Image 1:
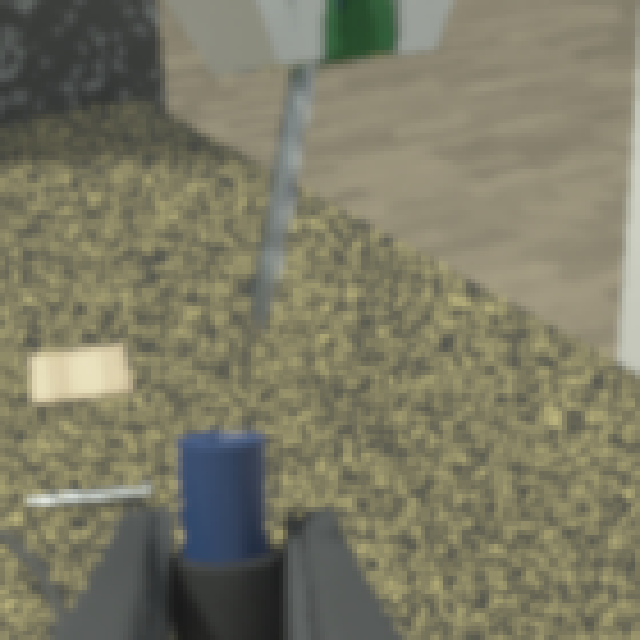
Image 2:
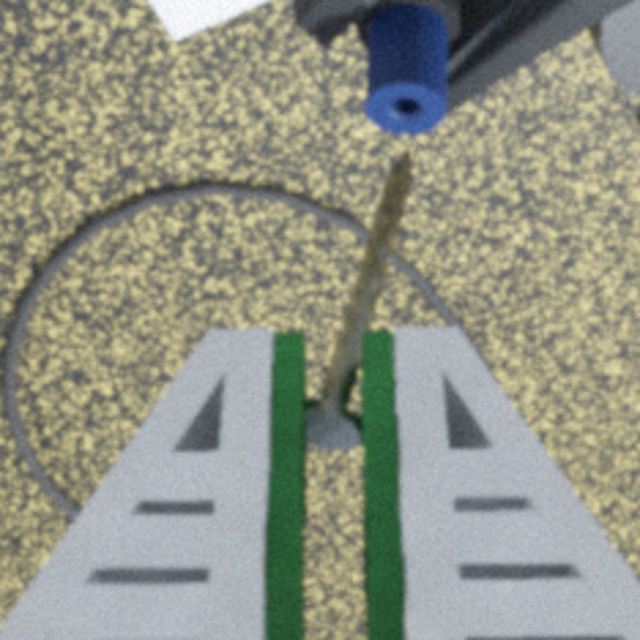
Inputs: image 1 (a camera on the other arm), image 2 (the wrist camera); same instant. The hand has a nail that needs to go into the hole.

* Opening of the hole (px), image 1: [220, 438]
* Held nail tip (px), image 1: [256, 339]
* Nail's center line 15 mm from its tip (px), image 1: [284, 177]
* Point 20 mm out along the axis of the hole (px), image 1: [209, 231]
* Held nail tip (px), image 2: [408, 149]
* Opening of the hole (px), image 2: [405, 109]
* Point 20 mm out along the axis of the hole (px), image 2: [400, 274]
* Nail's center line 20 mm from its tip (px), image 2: [359, 316]
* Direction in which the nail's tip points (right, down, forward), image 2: [0.24, -0.62, 0.75]
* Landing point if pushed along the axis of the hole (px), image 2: [410, 70]
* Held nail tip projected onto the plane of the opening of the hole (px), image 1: [260, 446]
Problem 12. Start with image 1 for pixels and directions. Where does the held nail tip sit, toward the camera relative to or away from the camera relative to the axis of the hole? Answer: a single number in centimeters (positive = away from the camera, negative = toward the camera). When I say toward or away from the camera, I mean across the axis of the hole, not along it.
-0.5
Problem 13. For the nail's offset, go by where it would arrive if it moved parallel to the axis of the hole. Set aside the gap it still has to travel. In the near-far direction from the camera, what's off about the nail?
It's too near the camera.
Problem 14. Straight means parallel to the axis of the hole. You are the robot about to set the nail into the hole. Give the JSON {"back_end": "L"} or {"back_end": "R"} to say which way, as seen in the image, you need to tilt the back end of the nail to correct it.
{"back_end": "L"}
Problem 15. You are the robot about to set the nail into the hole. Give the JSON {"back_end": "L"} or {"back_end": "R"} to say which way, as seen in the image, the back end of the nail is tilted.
{"back_end": "R"}
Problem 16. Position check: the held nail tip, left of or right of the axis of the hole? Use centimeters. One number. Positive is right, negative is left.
0.4
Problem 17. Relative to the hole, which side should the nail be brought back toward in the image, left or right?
Left
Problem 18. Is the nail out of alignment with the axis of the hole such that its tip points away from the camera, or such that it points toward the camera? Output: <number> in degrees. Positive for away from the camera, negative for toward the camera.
-2
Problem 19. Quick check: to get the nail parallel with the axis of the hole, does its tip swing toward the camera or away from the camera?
Away
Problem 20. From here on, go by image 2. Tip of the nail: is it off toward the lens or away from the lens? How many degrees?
Away from the lens, 7°
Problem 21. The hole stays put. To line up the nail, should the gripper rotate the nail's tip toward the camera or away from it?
Rotate the tip 7° toward the camera.
